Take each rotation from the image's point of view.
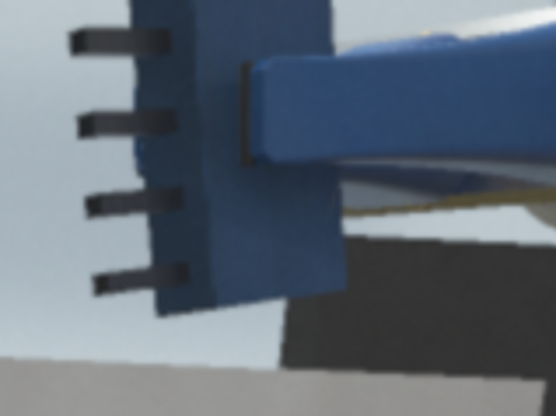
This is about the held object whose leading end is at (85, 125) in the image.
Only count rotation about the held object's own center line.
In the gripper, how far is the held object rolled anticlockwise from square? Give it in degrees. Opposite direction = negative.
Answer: 5
